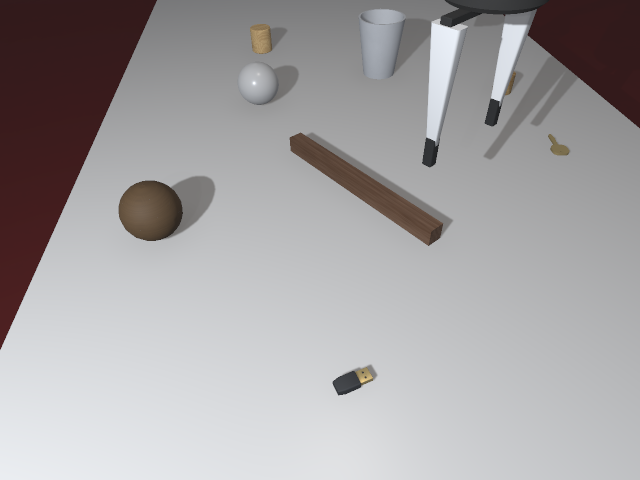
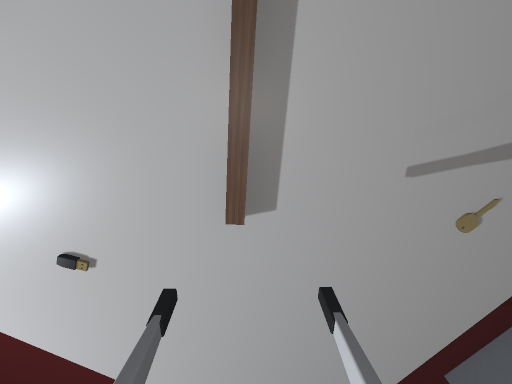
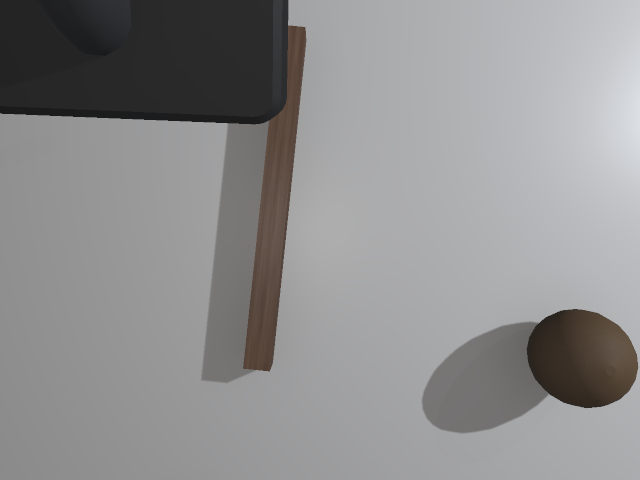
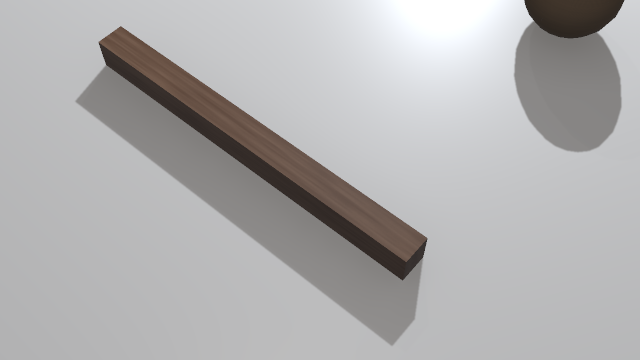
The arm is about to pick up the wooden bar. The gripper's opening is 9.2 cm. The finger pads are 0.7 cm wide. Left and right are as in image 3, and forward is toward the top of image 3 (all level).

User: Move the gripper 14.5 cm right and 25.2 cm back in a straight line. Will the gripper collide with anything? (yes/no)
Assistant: no
